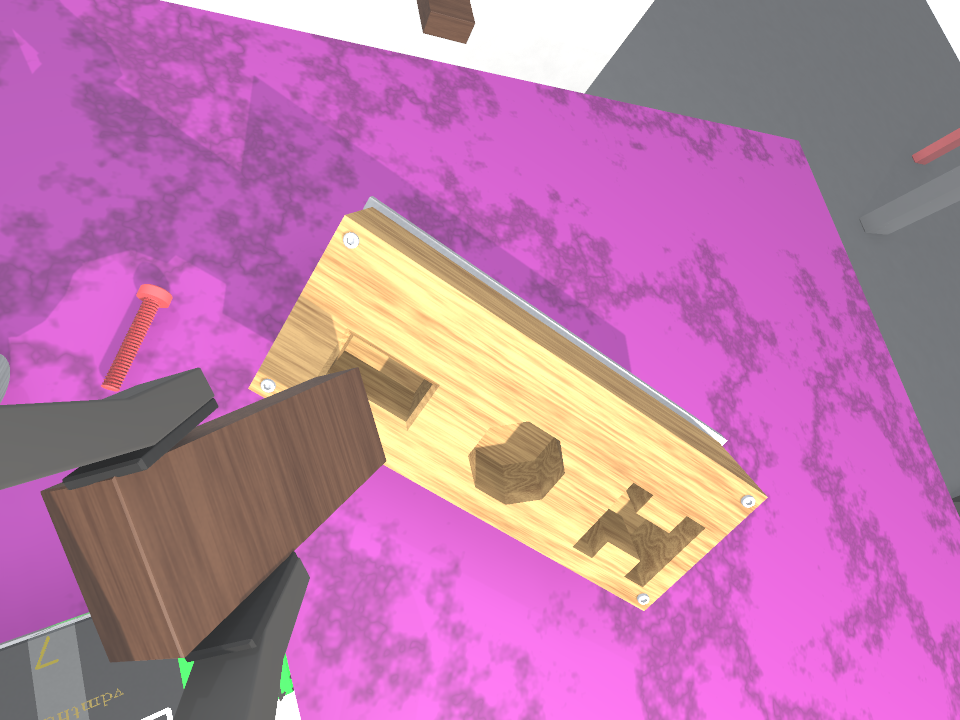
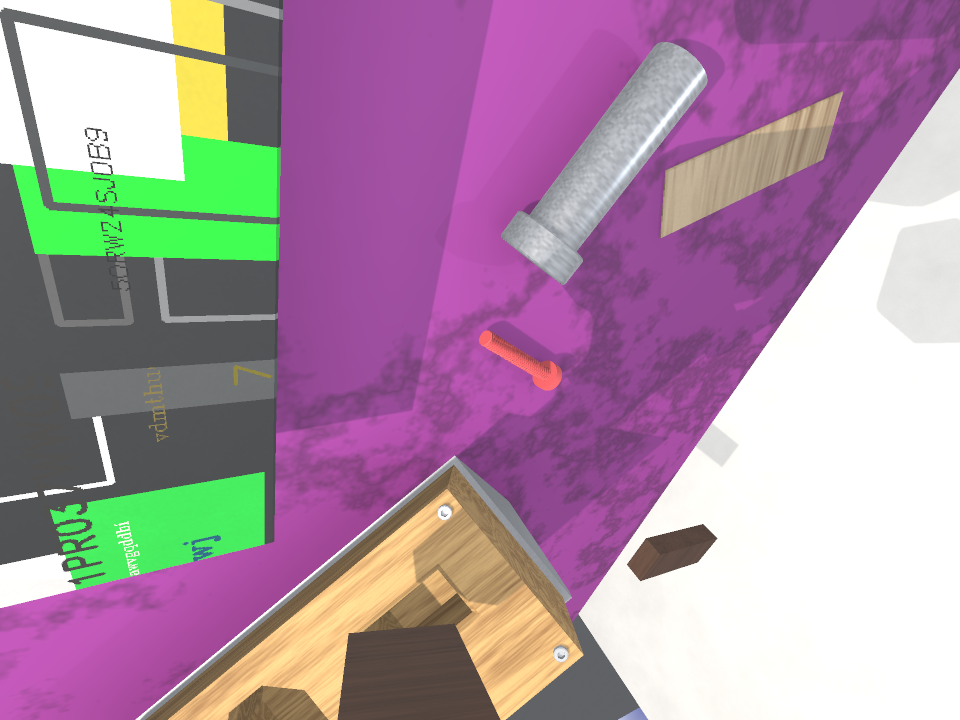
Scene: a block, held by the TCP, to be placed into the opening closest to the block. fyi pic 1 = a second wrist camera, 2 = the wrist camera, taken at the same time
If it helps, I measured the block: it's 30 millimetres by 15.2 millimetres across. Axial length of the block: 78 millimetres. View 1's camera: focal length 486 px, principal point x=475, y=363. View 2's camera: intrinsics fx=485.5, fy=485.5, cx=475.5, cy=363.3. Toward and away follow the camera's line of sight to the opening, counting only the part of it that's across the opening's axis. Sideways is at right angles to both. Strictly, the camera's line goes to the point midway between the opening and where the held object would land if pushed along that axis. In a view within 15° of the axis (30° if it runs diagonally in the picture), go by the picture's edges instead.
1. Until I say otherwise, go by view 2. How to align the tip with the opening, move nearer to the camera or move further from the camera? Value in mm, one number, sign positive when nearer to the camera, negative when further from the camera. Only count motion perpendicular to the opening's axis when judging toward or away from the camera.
-3.6
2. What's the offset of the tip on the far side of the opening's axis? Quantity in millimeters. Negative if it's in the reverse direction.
-3.6
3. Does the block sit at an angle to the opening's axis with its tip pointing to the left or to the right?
Left
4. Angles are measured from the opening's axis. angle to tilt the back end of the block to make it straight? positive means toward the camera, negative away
-12°
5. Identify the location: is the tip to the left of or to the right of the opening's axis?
Left
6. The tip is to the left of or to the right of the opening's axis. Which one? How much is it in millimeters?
1.7 mm left
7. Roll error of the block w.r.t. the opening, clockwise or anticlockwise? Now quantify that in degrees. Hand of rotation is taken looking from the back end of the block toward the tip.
40° clockwise
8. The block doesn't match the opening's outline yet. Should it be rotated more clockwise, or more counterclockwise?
It should be rotated more counterclockwise.
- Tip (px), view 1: x=351, y=418
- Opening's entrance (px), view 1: x=378, y=381
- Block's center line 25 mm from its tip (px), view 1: x=305, y=448
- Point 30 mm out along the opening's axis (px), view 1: x=358, y=422
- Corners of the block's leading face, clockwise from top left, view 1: x=315, y=377, x=358, y=366, x=387, y=460, x=344, y=468
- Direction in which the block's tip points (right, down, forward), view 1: [0.22, -0.20, 0.95]
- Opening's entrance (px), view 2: x=416, y=625
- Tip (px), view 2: x=402, y=656
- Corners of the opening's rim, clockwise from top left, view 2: x=360, y=635, x=437, y=571, x=472, y=614, x=395, y=678
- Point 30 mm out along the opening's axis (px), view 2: x=401, y=682
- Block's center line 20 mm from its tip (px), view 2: x=407, y=690
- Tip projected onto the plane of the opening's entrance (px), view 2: x=414, y=613
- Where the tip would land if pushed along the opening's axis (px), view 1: x=368, y=386
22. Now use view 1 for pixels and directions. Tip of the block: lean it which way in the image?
Left
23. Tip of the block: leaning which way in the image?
Right
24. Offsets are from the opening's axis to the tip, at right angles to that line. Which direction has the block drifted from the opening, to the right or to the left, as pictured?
It has drifted to the left.
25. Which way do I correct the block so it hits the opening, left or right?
right
